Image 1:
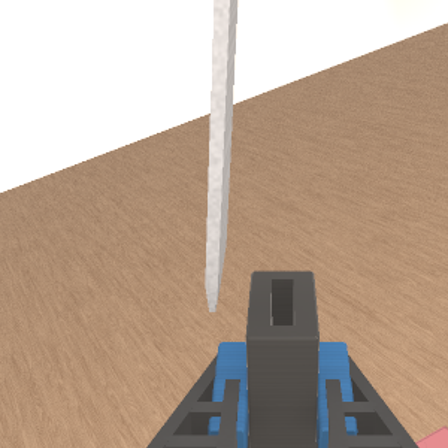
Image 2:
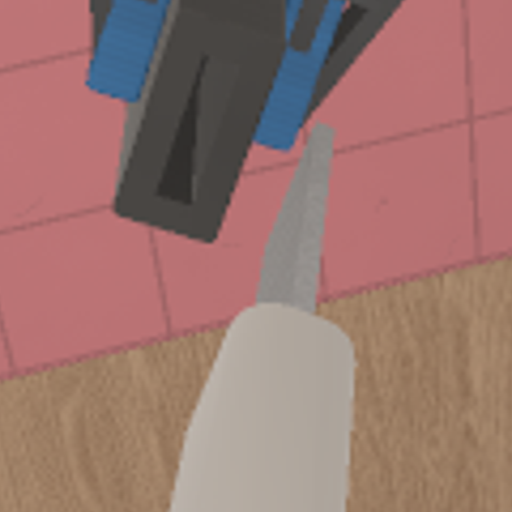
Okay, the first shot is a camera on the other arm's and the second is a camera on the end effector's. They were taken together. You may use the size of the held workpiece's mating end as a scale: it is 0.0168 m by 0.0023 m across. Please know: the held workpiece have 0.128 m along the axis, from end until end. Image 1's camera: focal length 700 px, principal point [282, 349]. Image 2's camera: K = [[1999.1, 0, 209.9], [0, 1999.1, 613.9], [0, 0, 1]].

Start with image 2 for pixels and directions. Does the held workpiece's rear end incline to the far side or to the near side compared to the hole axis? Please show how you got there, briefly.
Tip at [302, 165]
50 mm back along its center line: [277, 340]
If it were straight, that would be at [307, 384]
The difference has a component of 41.8 px to the near side
At about 8.58 px/mm, that's 41.8 / 8.58 = 4.9 mm
Its rear end leans asin(4.9 / 50) = 6° that way, so its tip points to the far side
Answer: near side
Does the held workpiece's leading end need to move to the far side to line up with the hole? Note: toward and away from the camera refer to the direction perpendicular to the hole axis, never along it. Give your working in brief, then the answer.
Image 2: tip at [302, 165], hole at [197, 131]
Image 1: tip at [214, 299], hole at [282, 301]
Let g be the gap along the axis, d the offset away from image 2's camera, and s the offset to the right in image 2
s ≈ 12.8 mm
In image 2 it looks 3.0 mm out along the axis: 0.42 g + 0.91 d - 0.06 s = 3.0
In image 1 it looks 0.4 mm out along the axis: 0.88 g + 0.45 d - 0.14 s = 0.4
Solving: g = 0.5 mm, d = 3.9 mm
Answer: no
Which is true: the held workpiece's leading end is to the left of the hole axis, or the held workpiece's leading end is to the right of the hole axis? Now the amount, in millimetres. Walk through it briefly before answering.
Tip at [302, 165], hole at [197, 131]
Gap along the axis ≈ 0.5 mm
Pushed straight in, it lands at [302, 163]
Its miss has a component of 106.2 px right
Scale that way ≈ 8.3 px/mm
Offset = 106.2 / 8.3 = 12.8 mm
Answer: right, 12.8 mm
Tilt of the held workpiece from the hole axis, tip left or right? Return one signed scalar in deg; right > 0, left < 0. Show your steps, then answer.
Tip at [302, 165]
50 mm back along its center line: [277, 340]
If it were straight, that would be at [307, 384]
The difference has a component of 31.9 px left
At about 9.94 px/mm, that's 31.9 / 9.94 = 3.2 mm
Its rear end leans asin(3.2 / 50) = 4° that way, so its tip points right
Answer: +4
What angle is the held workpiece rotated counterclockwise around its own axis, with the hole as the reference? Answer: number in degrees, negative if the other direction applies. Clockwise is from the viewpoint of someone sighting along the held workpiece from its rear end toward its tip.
-1
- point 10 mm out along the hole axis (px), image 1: [282, 254]
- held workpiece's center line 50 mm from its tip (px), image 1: [225, 27]
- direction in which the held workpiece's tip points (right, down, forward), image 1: [-0.09, 0.80, 0.59]
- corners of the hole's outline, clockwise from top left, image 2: [203, 53], [240, 65], [190, 205], [155, 194]
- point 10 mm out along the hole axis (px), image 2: [194, 168]
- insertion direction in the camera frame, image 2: [0.03, -0.62, 0.78]
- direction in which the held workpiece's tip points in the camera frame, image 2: [0.09, -0.54, 0.84]
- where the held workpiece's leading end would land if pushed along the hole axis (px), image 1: [215, 301]
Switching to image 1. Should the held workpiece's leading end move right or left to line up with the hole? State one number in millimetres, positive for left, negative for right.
-13.4
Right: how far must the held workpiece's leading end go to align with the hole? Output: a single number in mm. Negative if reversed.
+13.4
